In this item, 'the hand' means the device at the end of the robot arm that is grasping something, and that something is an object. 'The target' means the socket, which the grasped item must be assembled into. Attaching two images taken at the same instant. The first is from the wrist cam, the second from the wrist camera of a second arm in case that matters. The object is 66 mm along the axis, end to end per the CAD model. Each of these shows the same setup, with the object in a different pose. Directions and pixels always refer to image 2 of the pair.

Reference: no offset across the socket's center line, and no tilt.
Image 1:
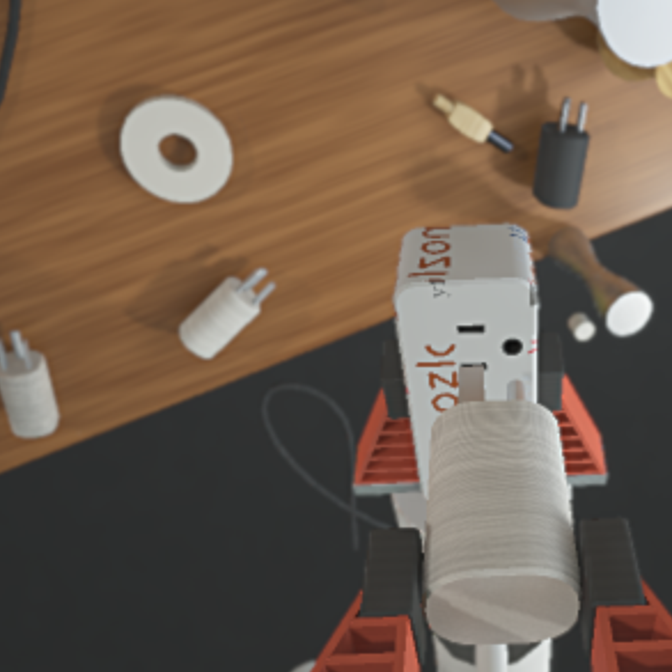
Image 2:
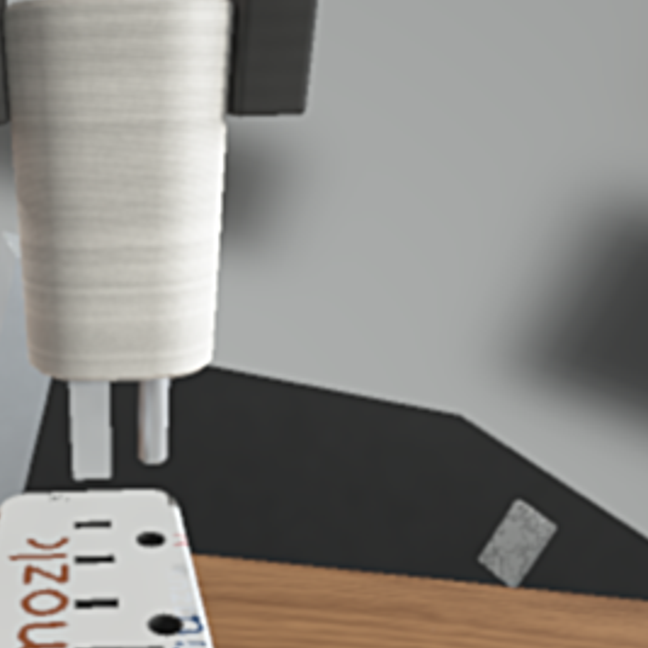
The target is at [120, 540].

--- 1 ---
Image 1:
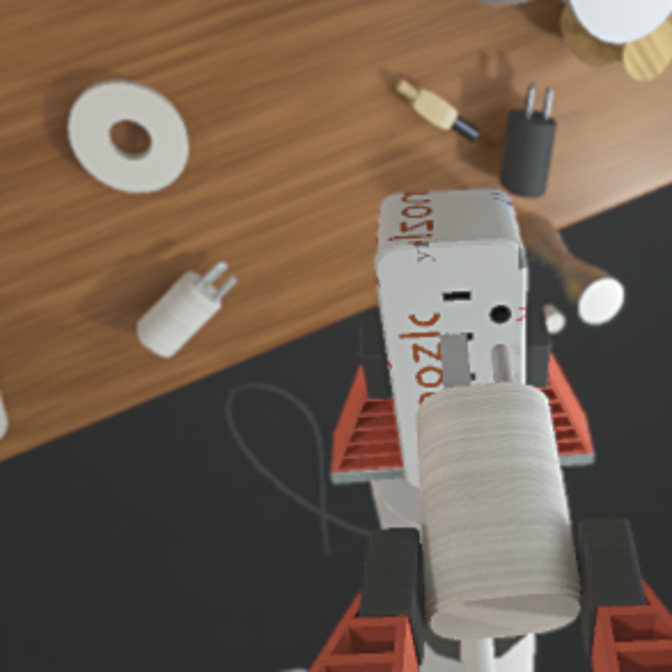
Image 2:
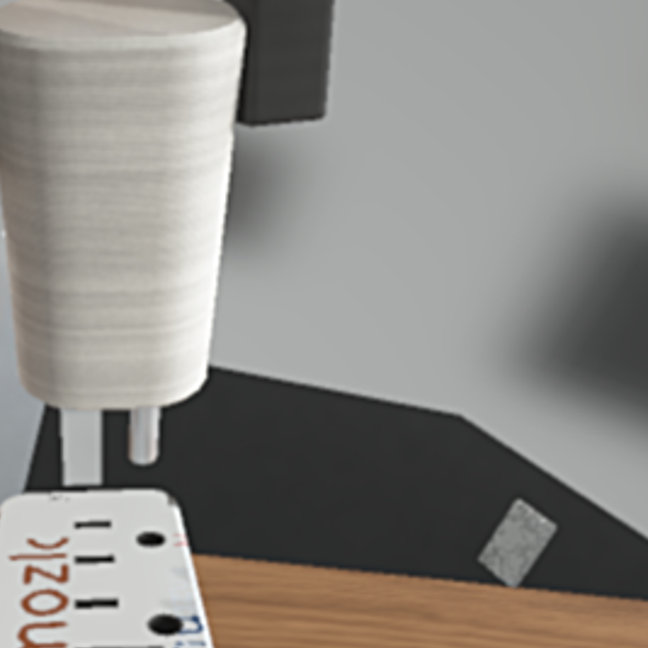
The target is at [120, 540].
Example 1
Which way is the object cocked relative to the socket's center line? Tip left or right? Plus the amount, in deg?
1 degree left

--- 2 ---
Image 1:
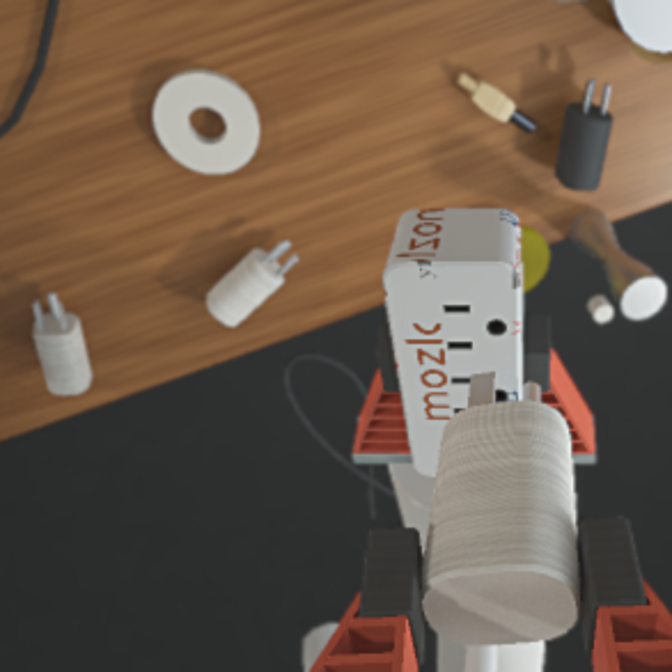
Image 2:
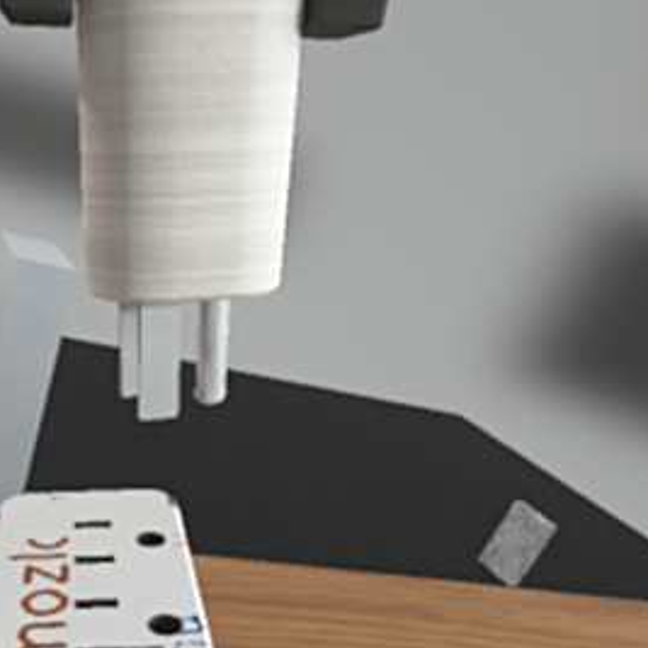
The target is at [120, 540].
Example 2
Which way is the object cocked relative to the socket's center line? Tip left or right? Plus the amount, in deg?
0 degrees

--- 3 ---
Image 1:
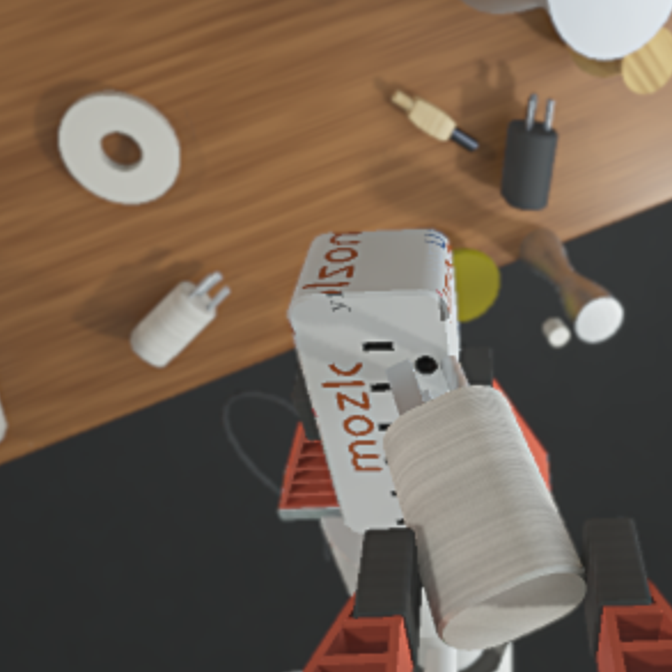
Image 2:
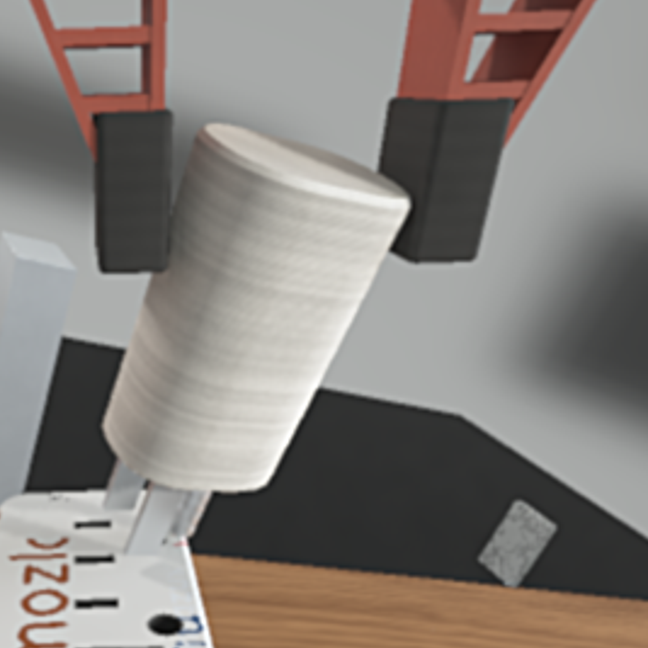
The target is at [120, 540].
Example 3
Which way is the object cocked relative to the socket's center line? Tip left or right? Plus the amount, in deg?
17 degrees left

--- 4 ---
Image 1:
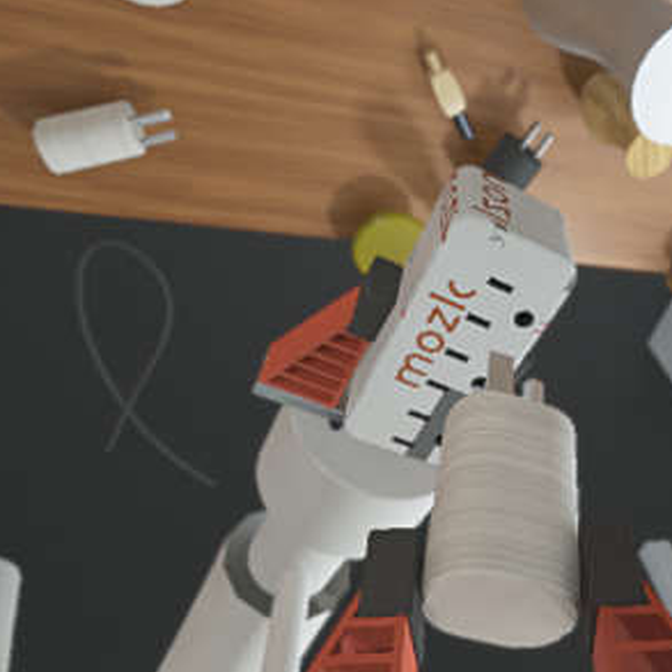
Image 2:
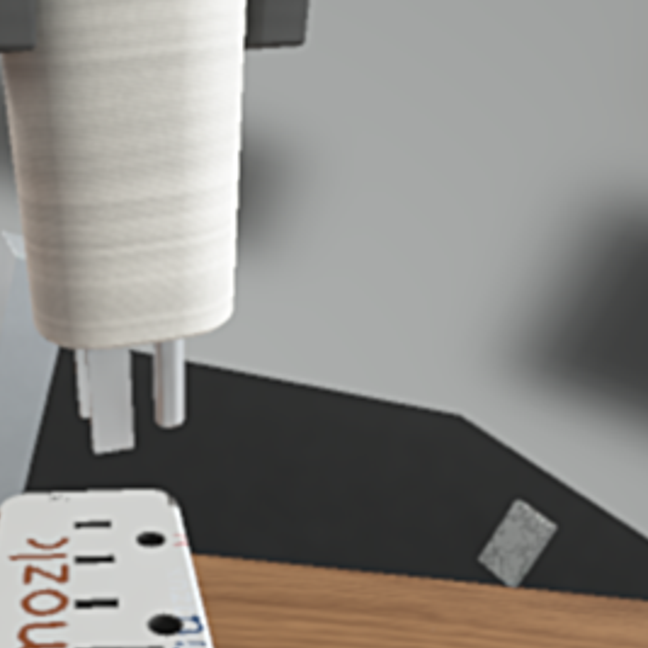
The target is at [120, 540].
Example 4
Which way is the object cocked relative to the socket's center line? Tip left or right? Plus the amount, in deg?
2 degrees right
